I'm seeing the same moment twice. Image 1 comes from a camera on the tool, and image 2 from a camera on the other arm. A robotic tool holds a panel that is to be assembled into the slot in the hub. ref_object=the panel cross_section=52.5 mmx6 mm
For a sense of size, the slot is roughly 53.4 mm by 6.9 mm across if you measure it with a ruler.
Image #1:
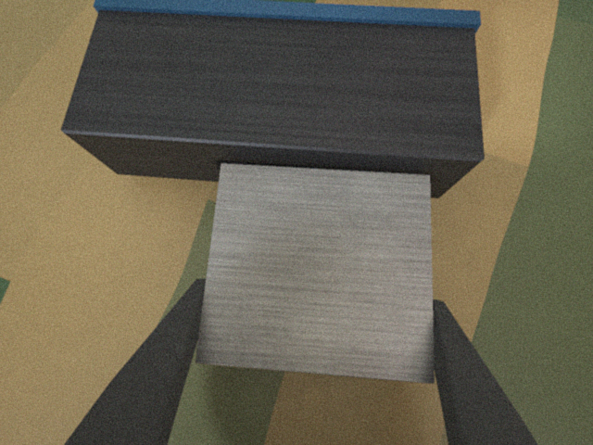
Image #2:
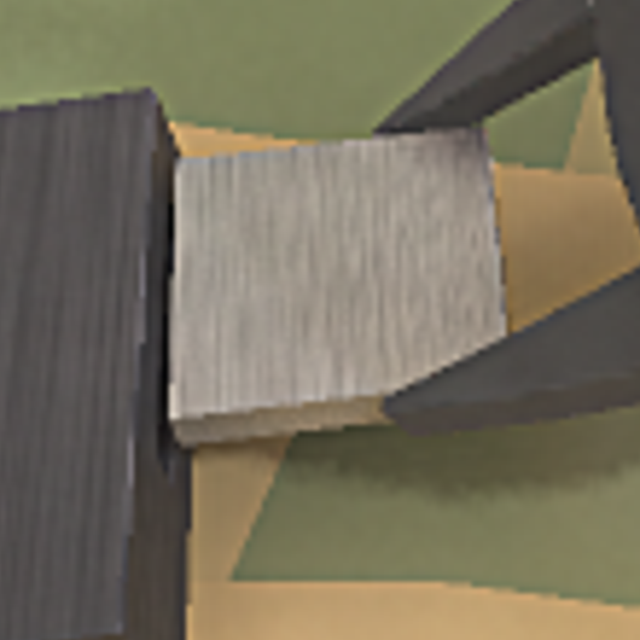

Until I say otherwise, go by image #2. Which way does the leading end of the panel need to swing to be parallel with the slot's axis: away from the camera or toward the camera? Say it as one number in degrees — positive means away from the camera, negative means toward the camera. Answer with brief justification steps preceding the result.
If it were straight, the panel would be seen about 77° from end-on
It's seen about 79° from end-on
Its tail end leans 79 - 77 = 2° away from the camera, so its leading end points toward the camera
Final answer: 2
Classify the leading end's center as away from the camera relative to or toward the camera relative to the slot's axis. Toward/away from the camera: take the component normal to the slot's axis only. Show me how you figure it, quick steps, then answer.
Image #2: leading end at (176, 296), slot at (172, 332)
Image #1: leading end at (323, 172), slot at (314, 173)
Let g be the gap along the axis, d the offset away from image #2's camera, and s the offset downward in image #2
s ≈ -5.1 mm
In image #2 it looks 1.5 mm out along the axis: 0.97 g + 0.24 d = 1.5
In image #1 it looks 2.4 mm across the axis (right is positive): 0.7 d - 0.71 s = 2.4
Solving: g = 2.0 mm, d = -1.7 mm
Final answer: Toward
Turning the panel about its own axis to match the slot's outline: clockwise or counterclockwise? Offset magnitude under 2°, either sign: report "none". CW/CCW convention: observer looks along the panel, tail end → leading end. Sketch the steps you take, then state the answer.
Across its leading end, its midline runs from (173, 432) to (179, 174)
Matched to the slot, that would run from (173, 432) to (179, 174)
So it's rolled about 0°
Final answer: none
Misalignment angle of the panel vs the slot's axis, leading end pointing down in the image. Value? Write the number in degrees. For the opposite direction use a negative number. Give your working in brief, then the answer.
Leading end at (176, 296)
30 mm back along its center line: (380, 273)
If it were straight, that would be at (378, 268)
The difference has a component of 5.4 px down in the image
At about 6.84 px/mm, that's 5.4 / 6.84 = 0.8 mm
Its tail end leans asin(0.8 / 30) = 2° that way, so its leading end points up in the image
Final answer: -2
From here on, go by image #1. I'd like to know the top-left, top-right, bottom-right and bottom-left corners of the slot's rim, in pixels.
(216, 160), (416, 175), (408, 185), (222, 171)
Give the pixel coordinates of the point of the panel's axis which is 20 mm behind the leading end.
(319, 249)
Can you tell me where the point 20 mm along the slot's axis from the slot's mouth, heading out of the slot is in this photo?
(308, 243)
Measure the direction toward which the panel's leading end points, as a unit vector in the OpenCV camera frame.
[0.07, -0.97, 0.23]
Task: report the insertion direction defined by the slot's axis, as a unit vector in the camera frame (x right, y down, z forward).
[0.09, -0.96, 0.28]
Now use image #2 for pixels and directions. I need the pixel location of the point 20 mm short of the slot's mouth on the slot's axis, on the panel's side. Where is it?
(306, 313)
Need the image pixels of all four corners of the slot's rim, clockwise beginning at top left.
(172, 190), (185, 222), (173, 486), (158, 456)
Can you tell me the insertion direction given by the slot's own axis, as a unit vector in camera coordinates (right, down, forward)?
[-0.99, 0.14, -0.02]
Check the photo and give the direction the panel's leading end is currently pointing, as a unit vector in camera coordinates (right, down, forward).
[-0.99, 0.13, -0.08]
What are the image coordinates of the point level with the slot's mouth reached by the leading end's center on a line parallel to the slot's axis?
(163, 298)
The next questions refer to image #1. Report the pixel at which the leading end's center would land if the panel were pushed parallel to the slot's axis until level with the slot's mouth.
(323, 166)
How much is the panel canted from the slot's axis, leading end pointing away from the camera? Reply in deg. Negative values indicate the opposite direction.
-3
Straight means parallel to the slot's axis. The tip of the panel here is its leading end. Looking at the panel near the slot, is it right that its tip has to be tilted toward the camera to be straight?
No
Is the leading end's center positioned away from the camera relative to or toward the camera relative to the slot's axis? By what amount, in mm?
4.9 mm toward
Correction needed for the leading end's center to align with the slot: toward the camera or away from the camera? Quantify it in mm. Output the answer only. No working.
4.9 mm away
